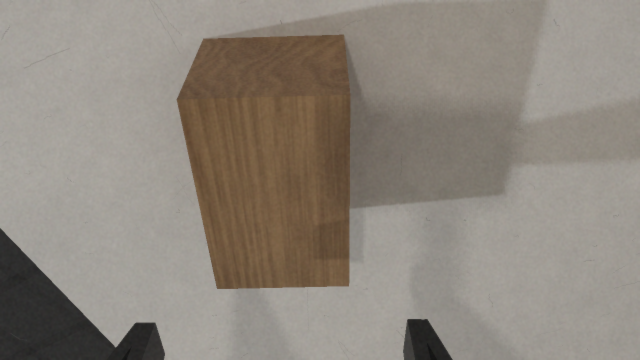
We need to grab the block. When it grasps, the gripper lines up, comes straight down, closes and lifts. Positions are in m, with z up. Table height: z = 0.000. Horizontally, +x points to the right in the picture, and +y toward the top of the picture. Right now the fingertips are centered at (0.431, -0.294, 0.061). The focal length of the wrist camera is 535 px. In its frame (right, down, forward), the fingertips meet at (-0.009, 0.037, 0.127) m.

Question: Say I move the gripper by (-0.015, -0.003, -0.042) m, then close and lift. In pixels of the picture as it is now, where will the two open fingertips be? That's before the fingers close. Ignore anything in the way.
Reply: (146, 229) and (337, 226)

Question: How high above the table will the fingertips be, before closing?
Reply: 0.020 m

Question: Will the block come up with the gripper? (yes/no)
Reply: no

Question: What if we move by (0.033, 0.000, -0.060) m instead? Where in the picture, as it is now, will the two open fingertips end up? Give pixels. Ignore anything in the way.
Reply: (305, 183) and (482, 181)

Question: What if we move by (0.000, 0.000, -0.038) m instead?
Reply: (190, 231) and (388, 228)
